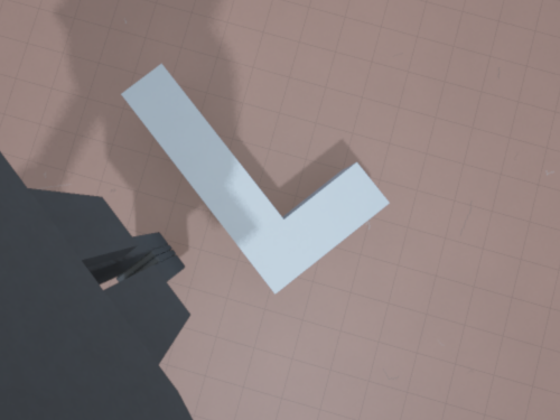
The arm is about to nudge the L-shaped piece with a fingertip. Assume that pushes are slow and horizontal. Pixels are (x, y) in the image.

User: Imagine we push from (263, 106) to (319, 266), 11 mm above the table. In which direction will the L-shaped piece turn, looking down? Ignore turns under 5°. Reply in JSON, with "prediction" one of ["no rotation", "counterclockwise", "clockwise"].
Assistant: {"prediction": "clockwise"}
